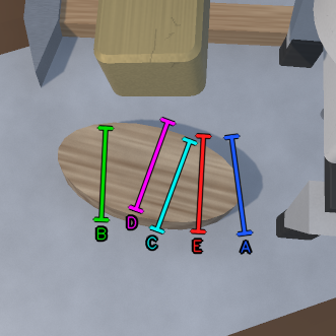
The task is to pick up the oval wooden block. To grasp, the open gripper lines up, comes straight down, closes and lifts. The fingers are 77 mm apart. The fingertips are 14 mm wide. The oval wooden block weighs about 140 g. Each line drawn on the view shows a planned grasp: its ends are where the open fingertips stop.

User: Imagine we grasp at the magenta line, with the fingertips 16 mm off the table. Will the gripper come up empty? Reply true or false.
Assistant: true
